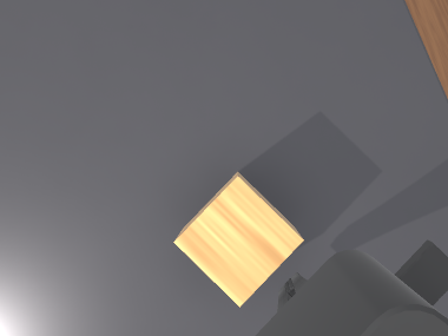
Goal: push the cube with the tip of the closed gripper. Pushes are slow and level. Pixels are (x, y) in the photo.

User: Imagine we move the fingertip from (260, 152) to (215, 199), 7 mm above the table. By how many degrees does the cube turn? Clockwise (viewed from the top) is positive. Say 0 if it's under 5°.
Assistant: -40
